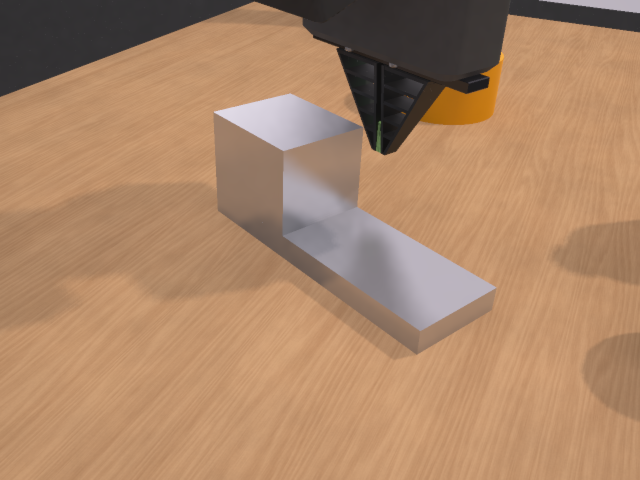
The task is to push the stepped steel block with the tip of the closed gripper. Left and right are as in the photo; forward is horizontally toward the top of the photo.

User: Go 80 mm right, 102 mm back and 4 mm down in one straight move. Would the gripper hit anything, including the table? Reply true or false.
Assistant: false
